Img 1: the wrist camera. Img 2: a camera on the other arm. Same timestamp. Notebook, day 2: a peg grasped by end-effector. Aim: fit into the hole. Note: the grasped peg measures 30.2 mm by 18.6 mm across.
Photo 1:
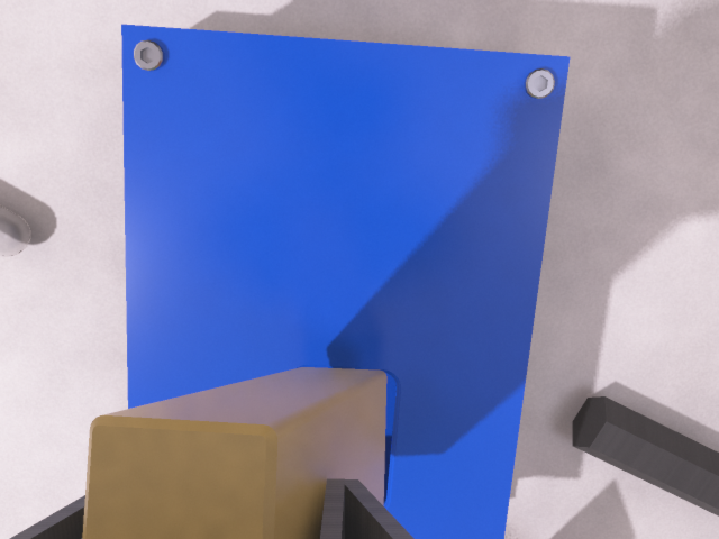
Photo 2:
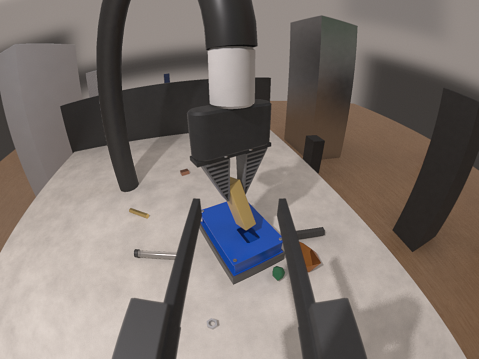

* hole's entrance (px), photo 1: x=340, y=443
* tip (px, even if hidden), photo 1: x=339, y=444
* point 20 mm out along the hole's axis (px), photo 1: x=337, y=495
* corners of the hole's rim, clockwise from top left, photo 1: x=293, y=368, x=397, y=374, x=385, y=514, x=286, y=508
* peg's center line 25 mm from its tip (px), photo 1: x=307, y=472
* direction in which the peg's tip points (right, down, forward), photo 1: [0.17, 0.09, 0.98]
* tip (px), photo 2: x=245, y=224
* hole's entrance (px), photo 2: x=248, y=233
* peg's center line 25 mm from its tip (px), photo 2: x=240, y=210
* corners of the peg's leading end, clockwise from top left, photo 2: x=236, y=223, x=245, y=218, x=255, y=224, x=246, y=230
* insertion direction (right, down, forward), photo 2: [0.00, 0.85, 0.53]
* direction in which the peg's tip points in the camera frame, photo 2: [0.32, 0.88, 0.35]
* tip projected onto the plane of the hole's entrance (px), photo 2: x=245, y=230
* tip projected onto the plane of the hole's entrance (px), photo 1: x=342, y=413
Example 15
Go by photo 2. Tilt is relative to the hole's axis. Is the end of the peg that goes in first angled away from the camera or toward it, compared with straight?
toward
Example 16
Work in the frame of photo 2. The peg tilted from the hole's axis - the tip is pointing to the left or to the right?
right
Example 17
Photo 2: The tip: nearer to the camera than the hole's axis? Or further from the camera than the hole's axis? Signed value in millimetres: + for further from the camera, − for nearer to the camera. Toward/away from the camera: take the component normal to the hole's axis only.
5.9
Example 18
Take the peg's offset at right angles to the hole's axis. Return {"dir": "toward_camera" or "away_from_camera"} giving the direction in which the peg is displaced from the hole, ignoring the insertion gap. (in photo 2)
{"dir": "away_from_camera"}
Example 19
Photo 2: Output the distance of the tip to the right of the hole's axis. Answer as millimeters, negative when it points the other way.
-3.9
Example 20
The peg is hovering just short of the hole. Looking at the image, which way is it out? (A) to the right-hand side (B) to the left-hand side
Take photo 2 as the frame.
B
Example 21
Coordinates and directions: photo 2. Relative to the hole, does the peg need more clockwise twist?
Yes.
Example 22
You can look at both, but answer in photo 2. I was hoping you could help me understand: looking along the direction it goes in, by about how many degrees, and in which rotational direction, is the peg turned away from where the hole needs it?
4° counterclockwise
